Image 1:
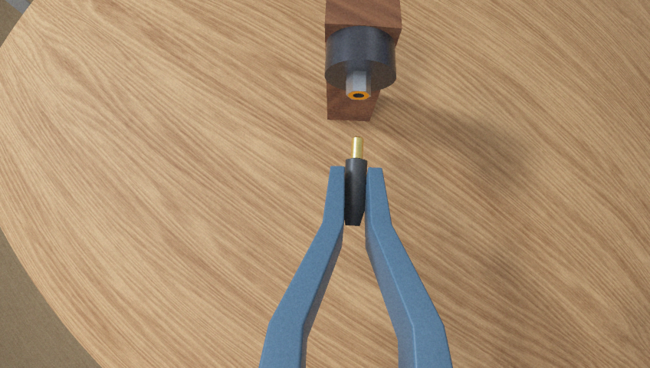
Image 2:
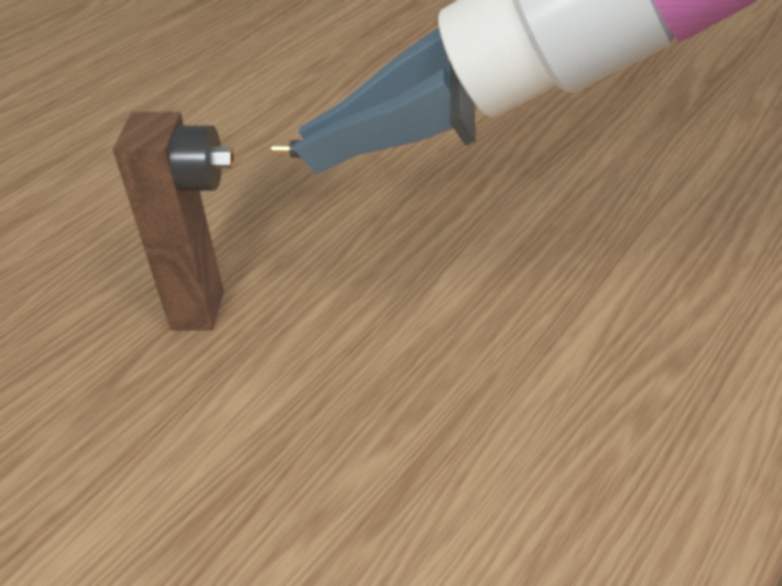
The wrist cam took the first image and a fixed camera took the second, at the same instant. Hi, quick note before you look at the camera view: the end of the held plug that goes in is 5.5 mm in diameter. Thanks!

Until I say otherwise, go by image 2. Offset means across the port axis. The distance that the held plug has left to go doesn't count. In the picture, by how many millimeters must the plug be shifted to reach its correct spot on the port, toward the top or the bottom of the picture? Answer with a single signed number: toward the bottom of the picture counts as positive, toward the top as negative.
+5.1 mm
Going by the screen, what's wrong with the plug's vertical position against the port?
It's high
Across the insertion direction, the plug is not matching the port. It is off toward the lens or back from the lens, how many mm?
Toward the lens, 4.1 mm.
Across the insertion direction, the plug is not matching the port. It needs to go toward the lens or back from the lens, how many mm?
Back from the lens, 4.1 mm.
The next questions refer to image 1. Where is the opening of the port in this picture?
(358, 95)
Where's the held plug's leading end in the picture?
(357, 137)
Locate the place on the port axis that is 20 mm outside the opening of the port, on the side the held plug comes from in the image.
(357, 133)
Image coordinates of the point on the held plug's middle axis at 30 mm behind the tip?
(353, 203)
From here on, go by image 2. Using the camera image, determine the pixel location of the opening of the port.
(232, 157)
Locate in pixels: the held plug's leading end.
(271, 148)
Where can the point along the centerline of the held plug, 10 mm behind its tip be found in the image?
(289, 148)
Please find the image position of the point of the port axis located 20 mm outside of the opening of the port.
(266, 157)
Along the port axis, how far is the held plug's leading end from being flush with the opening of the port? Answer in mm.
23.8 mm
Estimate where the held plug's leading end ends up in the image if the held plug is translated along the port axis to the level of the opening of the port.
(229, 148)
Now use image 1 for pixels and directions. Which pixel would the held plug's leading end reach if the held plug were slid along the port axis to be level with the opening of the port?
(358, 90)
